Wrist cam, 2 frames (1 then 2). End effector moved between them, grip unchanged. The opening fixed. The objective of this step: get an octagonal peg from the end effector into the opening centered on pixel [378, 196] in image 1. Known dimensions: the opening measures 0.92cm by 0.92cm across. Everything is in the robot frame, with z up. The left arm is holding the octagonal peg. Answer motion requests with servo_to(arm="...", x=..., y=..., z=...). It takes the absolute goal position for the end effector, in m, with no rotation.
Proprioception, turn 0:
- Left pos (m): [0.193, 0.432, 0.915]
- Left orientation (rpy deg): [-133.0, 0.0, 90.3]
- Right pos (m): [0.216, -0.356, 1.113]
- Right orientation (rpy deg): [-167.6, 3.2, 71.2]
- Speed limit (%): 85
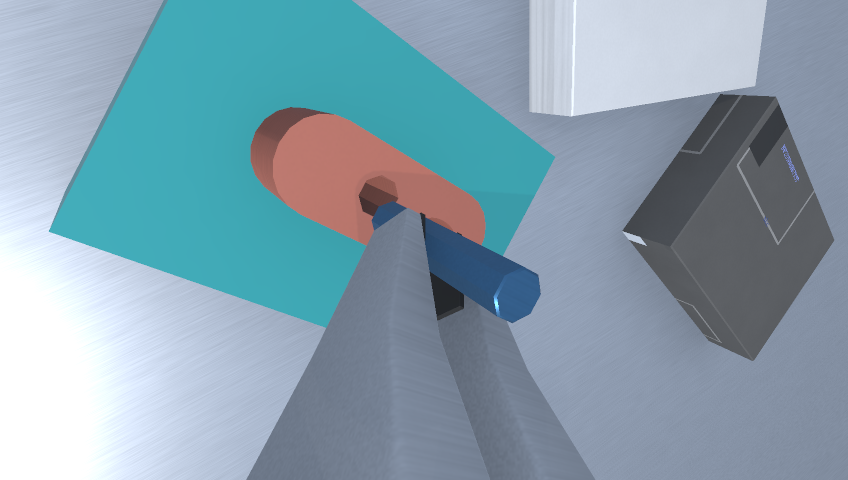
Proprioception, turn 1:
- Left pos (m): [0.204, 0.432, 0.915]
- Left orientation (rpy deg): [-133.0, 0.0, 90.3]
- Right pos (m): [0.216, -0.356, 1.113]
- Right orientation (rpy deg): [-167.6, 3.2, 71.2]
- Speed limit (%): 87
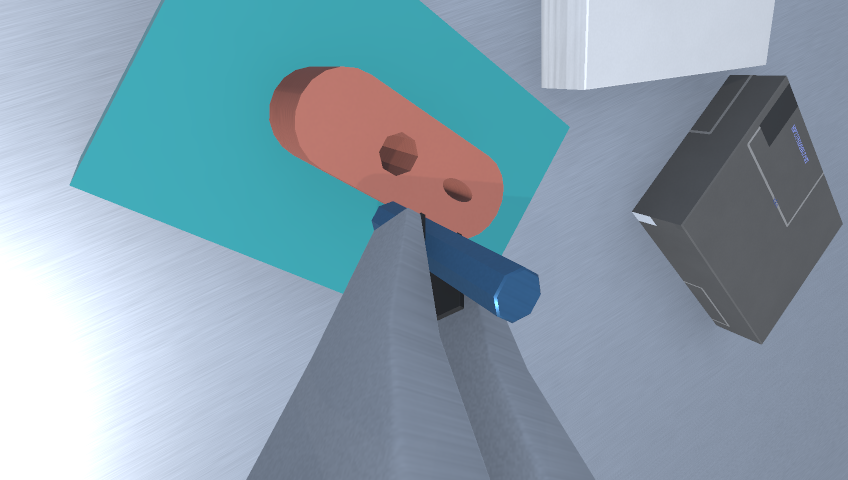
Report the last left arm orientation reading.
[-133.0, 0.0, 90.3]
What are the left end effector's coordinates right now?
[0.204, 0.432, 0.915]
